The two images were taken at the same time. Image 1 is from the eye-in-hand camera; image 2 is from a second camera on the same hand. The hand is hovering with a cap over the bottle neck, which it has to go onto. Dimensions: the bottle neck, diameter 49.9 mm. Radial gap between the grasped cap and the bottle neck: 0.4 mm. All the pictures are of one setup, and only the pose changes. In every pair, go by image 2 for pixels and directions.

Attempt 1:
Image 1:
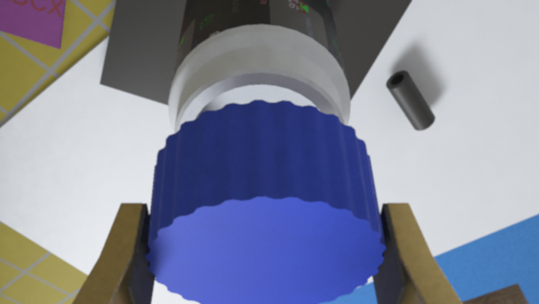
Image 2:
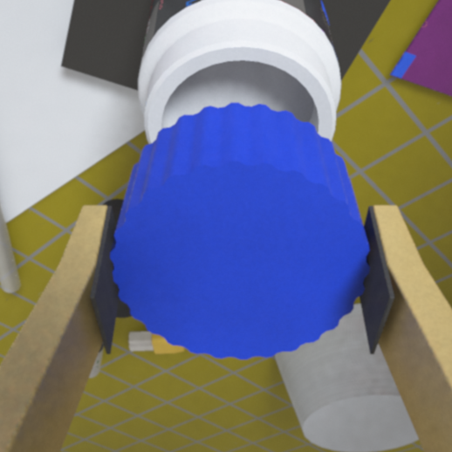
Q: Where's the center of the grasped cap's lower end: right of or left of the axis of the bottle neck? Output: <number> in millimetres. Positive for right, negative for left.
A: -1
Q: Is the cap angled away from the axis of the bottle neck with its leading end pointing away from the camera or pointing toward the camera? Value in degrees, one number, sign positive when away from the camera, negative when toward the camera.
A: 10
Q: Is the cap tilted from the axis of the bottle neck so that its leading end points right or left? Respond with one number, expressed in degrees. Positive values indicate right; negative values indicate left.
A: 1
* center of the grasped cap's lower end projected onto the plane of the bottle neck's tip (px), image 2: [238, 150]
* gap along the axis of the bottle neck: 21 mm

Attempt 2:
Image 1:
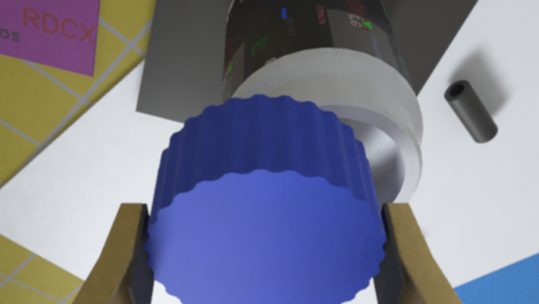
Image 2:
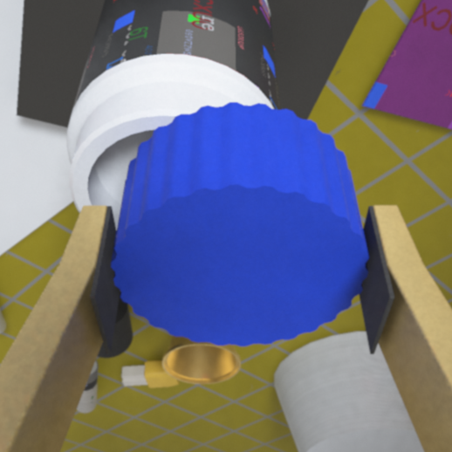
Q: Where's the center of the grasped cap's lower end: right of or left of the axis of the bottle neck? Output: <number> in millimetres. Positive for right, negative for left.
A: 16
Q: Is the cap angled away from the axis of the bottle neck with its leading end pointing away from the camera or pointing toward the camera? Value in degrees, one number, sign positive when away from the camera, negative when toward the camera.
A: 0
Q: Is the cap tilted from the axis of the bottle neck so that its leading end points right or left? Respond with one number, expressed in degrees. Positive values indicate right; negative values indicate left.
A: 0
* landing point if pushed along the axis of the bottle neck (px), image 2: [238, 195]
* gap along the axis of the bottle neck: 0 mm

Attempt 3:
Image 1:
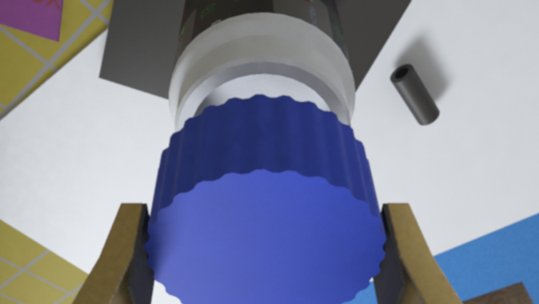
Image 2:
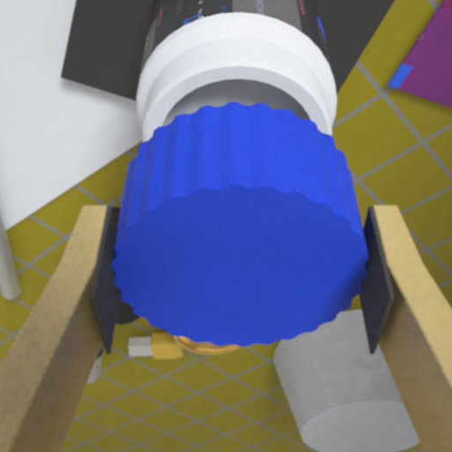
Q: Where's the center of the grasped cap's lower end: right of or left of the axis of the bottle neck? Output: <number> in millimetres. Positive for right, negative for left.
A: 0
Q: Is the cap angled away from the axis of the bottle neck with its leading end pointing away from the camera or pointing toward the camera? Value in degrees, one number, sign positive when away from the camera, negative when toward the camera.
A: 0
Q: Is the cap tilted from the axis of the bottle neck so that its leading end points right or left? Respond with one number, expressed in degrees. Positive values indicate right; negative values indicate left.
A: 0
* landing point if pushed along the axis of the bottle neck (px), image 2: [237, 146]
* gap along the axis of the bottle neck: 19 mm

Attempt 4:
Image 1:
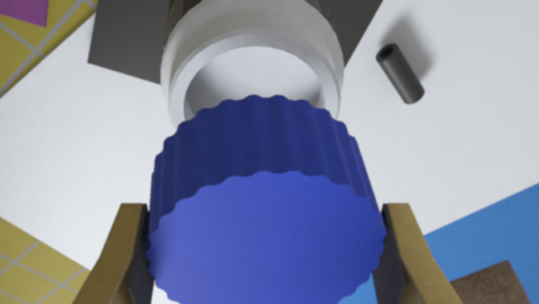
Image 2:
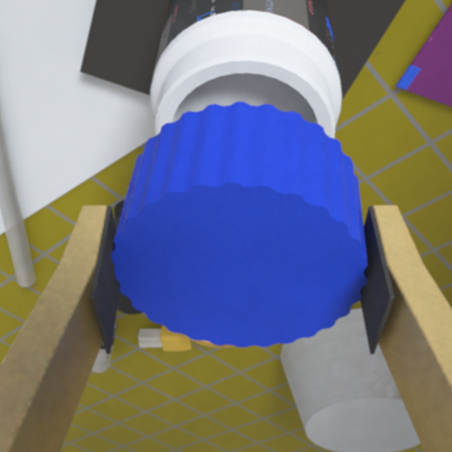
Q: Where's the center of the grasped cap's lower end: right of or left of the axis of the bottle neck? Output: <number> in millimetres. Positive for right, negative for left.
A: 0
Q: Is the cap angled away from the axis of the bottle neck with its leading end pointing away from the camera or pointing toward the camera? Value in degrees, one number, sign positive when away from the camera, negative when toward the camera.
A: 0
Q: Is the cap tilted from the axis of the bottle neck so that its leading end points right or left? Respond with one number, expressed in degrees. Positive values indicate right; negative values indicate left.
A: 2
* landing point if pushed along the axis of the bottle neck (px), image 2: [245, 128]
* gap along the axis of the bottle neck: 27 mm

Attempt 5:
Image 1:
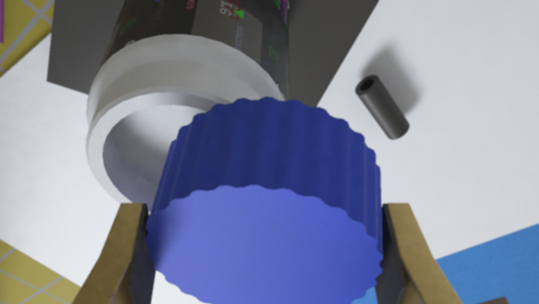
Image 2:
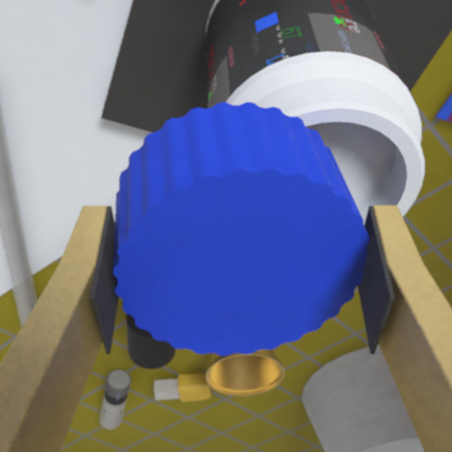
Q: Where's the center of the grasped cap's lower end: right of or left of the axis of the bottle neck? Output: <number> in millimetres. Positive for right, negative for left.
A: -23
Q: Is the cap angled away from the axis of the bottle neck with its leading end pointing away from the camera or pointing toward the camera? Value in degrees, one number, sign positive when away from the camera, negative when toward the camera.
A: 3
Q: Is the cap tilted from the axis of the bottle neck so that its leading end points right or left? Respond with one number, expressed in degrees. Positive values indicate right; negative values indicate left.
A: -5
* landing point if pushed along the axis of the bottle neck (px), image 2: [228, 193]
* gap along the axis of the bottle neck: 3 mm
